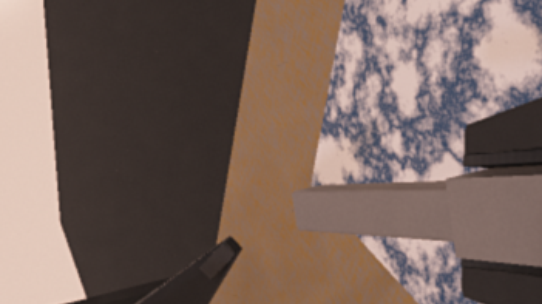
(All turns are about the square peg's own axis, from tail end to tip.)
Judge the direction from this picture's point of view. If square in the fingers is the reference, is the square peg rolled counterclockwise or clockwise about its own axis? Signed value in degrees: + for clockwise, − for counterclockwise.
-12

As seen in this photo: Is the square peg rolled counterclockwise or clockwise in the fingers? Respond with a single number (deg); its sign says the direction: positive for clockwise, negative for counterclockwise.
-12

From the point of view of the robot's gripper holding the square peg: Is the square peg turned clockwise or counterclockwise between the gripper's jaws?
counterclockwise

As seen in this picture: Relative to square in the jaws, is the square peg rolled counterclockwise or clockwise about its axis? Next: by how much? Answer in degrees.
counterclockwise, 12°
